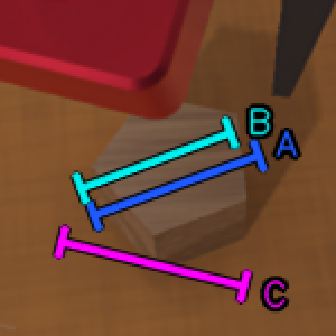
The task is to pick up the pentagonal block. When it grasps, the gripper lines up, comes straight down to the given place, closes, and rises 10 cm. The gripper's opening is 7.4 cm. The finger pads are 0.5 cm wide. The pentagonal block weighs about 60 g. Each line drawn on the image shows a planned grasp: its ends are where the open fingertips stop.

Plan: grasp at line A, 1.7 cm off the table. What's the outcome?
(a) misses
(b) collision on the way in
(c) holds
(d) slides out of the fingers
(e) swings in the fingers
c
